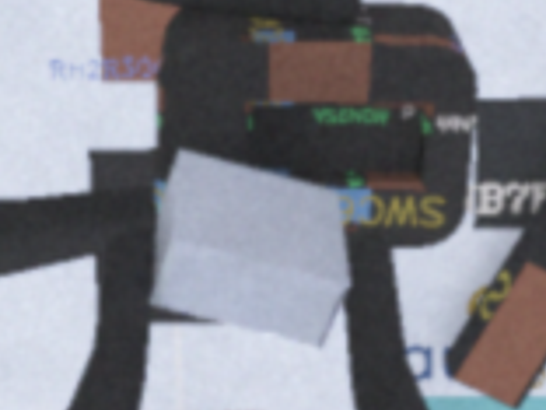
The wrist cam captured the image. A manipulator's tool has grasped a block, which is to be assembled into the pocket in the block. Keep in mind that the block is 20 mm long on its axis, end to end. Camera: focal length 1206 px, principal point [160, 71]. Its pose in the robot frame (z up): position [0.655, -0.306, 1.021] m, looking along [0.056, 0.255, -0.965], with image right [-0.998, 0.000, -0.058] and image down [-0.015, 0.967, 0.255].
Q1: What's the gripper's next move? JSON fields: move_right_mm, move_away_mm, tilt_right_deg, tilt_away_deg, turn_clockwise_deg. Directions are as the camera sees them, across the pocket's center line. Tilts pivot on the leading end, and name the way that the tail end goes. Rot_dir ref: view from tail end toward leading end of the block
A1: {"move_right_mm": 11.4, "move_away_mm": -5.6, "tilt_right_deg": 0, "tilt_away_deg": -6, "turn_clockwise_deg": -16}

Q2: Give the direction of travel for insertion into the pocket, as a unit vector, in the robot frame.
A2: [-0.01, -0.12, -0.99]

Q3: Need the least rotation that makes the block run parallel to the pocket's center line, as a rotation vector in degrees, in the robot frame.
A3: [6, 0, 0]

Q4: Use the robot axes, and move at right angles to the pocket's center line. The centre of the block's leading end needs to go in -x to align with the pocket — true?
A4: yes

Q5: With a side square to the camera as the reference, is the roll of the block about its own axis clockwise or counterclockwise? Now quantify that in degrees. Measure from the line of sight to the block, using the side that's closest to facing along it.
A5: clockwise, 18 degrees

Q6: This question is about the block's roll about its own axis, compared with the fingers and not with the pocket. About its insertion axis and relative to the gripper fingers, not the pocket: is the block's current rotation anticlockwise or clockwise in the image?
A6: clockwise

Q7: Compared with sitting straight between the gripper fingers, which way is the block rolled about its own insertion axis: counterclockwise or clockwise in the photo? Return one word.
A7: clockwise

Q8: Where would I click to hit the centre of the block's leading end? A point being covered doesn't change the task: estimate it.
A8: [247, 196]

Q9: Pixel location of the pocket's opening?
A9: [336, 146]

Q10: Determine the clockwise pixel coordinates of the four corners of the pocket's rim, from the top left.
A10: [250, 106], [427, 109], [421, 185], [249, 181]

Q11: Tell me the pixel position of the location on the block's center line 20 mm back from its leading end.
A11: [248, 298]

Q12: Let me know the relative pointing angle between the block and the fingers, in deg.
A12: 8 degrees

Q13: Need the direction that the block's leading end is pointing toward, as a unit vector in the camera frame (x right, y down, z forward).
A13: [0.06, -0.46, 0.88]

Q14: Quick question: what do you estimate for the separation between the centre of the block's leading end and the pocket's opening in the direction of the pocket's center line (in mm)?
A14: 0.8 mm

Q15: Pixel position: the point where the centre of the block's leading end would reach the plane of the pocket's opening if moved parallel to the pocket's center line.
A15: [247, 193]
